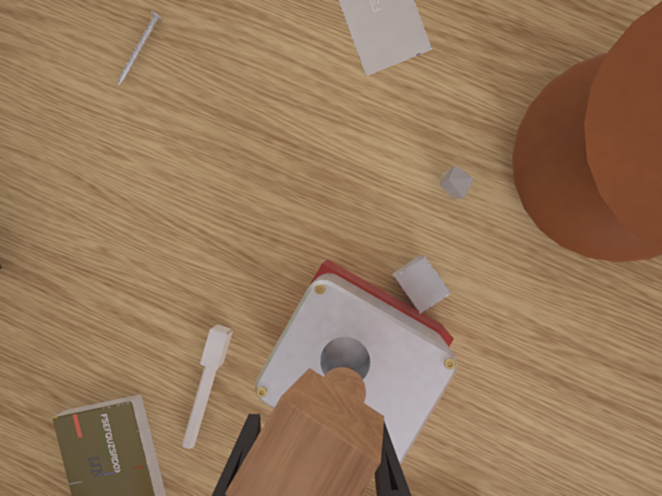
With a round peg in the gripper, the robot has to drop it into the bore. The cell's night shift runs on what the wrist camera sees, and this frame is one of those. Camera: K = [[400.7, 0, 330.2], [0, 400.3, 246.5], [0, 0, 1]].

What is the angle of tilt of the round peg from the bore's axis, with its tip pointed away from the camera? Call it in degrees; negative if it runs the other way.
6
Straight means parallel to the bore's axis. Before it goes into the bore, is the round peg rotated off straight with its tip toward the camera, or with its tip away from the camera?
It's rotated with its tip away from the camera.
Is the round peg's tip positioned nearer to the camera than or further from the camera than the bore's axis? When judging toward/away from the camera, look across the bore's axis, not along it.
Further
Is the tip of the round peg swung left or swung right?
It's swung right.
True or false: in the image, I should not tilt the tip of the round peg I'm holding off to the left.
False
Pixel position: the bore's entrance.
(345, 361)
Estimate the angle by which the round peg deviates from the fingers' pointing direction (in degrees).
31
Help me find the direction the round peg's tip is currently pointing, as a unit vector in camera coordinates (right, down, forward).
[0.16, 0.08, 0.98]
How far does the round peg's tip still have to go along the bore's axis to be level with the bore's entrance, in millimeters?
25.1 mm
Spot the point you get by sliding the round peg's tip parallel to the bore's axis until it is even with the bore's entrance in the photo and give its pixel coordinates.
(345, 370)
